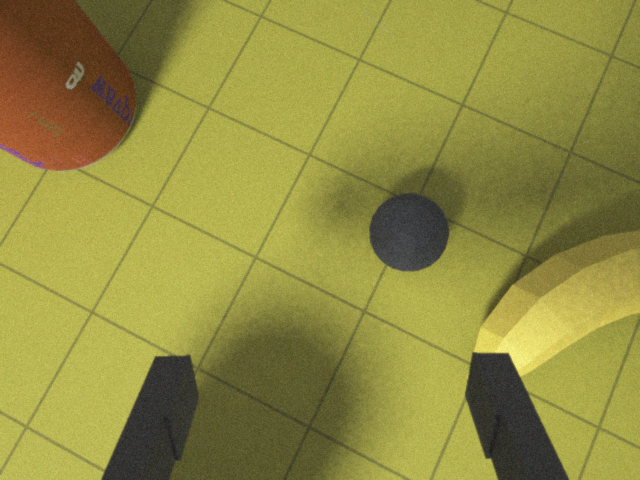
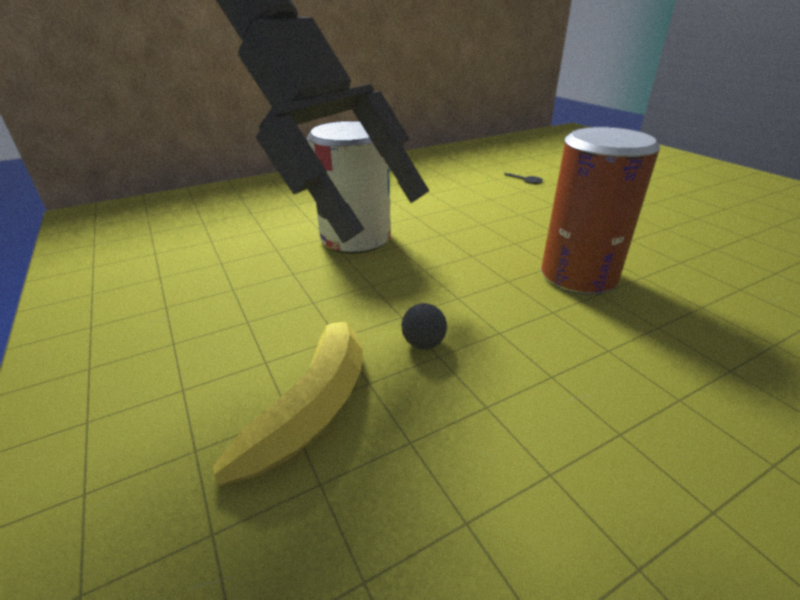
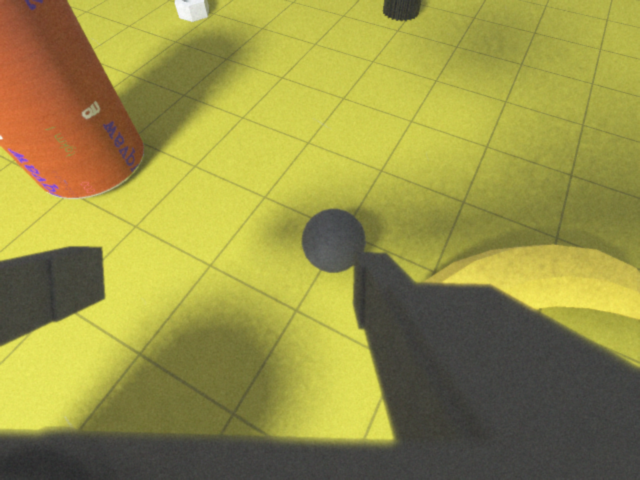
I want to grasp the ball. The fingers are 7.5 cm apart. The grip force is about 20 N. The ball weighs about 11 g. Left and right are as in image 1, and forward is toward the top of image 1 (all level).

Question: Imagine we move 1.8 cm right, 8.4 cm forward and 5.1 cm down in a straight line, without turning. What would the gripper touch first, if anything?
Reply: Nothing
